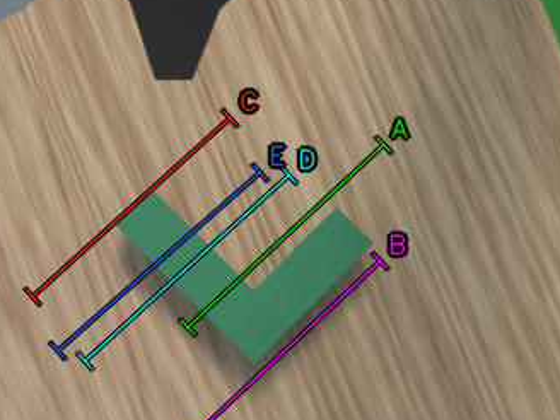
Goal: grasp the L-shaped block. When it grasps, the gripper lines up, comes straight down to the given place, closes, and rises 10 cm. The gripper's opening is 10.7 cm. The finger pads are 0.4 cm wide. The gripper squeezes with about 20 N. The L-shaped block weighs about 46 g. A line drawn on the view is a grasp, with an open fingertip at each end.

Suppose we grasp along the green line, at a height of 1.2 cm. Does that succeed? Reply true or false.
true
